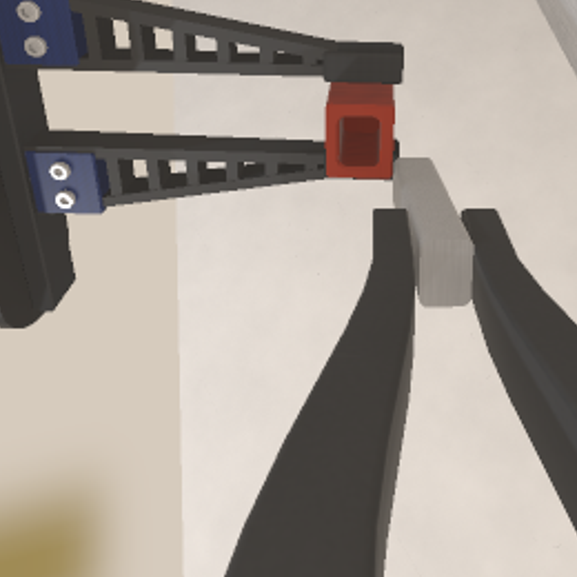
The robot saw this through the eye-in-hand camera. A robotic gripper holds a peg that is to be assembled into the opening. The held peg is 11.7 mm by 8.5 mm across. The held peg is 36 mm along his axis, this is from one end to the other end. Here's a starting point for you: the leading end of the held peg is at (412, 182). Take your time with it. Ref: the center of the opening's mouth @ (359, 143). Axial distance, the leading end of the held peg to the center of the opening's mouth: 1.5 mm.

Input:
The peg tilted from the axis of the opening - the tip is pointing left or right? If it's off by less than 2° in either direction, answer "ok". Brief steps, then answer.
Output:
Tip at (412, 182)
30 mm back along its center line: (438, 253)
If it were straight, that would be at (422, 277)
The difference has a component of 16.7 px right
At about 5.94 px/mm, that's 16.7 / 5.94 = 2.8 mm
Its tail end leans asin(2.8 / 30) = 5° that way, so its tip points left
Answer: Left
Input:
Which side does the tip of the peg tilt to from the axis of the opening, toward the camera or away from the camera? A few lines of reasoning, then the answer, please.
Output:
Tip at (412, 182)
30 mm back along its center line: (438, 253)
If it were straight, that would be at (422, 277)
The difference has a component of 21.8 px toward the camera
At about 4.81 px/mm, that's 21.8 / 4.81 = 4.5 mm
Its tail end leans asin(4.5 / 30) = 9° that way, so its tip points away from the camera
Answer: Away
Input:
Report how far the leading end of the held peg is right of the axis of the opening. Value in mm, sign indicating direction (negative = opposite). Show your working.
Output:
Tip at (412, 182), opening at (359, 143)
Gap along the axis ≈ 1.5 mm
Pushed straight in, it lands at (412, 179)
Its miss has a component of 52.1 px right
Scale that way ≈ 4.64 px/mm
Offset = 52.1 / 4.64 = 11.2 mm
Answer: +11.2
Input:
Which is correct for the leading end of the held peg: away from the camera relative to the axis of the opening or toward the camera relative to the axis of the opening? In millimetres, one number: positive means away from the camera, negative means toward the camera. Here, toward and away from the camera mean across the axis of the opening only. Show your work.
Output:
Tip at (412, 182), opening at (359, 143)
Gap along the axis ≈ 1.5 mm
Pushed straight in, it lands at (412, 179)
Its miss has a component of 37.3 px away from the camera
Scale that way ≈ 4.06 px/mm
Offset = 37.3 / 4.06 = 9.2 mm
Answer: +9.2
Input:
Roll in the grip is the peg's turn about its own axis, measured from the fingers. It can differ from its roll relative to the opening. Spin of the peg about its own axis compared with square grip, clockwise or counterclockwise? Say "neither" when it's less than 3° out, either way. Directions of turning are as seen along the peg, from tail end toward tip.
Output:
neither
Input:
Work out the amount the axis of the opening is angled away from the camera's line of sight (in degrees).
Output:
28°
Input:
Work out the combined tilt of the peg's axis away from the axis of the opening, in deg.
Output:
10°
